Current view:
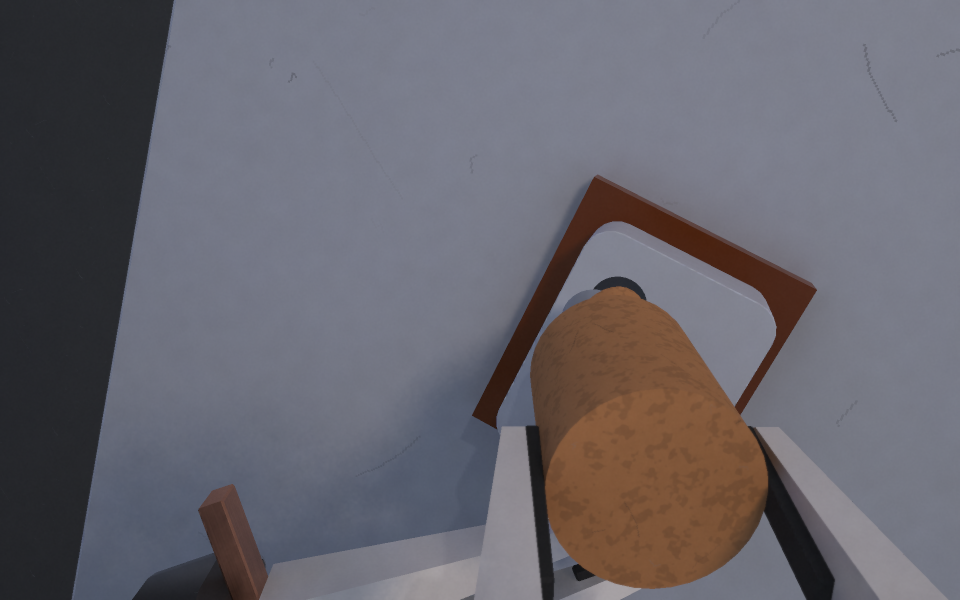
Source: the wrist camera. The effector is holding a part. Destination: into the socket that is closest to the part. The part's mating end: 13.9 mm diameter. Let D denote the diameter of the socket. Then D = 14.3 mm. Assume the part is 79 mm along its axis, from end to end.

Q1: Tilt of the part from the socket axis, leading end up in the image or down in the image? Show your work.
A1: Leading end at (591, 318)
50 mm back along its center line: (624, 407)
If it were straight, that would be at (562, 381)
The difference has a component of 23.8 px down in the image
At about 5.63 px/mm, that's 23.8 / 5.63 = 4.2 mm
Its back end leans asin(4.2 / 50) = 5° that way, so its leading end points up in the image
So: Up
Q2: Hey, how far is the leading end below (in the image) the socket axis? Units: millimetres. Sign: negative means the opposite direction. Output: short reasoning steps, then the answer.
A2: Leading end at (591, 318), socket at (617, 305)
Gap along the axis ≈ 20.1 mm
Pushed straight in, it lands at (599, 300)
Its miss has a component of 3.6 px up in the image
Scale that way ≈ 3.97 px/mm
Offset = 3.6 / 3.97 = 0.9 mm
So: -0.9
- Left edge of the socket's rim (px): (588, 303)
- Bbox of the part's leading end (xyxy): [562, 290, 621, 346]
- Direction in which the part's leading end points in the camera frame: [0.01, -0.28, 0.96]
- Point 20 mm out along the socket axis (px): (611, 323)
